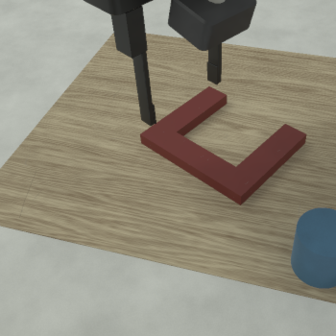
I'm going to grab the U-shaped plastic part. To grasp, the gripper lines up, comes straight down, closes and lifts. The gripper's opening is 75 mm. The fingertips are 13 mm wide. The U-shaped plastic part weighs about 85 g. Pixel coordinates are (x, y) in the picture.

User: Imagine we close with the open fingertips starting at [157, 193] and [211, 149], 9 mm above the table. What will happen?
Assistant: It's held firmly, and lifts cleanly.
